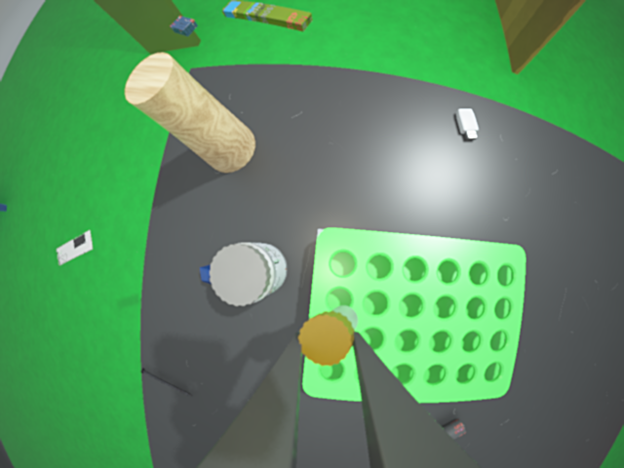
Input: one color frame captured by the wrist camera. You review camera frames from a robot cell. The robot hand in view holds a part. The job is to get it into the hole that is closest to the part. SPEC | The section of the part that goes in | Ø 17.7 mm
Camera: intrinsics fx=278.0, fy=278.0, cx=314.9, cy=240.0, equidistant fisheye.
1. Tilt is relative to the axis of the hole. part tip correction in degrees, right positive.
-9

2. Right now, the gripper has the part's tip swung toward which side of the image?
Right

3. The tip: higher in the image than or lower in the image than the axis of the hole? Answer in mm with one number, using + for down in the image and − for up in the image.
7

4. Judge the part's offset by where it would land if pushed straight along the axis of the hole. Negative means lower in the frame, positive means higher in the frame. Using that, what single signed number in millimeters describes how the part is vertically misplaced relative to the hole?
-7 mm

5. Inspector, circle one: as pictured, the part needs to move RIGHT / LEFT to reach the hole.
Left

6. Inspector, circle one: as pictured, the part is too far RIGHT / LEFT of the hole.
Right
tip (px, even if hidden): (343, 320)
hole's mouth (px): (339, 300)
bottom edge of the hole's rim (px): (339, 312)
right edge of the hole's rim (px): (351, 300)
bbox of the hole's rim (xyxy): [327, 288, 351, 312]
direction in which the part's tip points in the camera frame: [0.25, 0.11, 0.96]

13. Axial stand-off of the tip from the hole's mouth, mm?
Unclear from nearly end-on: about 40 to 62 mm. A side view would settle it.
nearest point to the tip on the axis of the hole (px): (338, 307)
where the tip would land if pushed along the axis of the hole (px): (343, 310)
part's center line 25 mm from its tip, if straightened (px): (343, 327)
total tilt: 9°
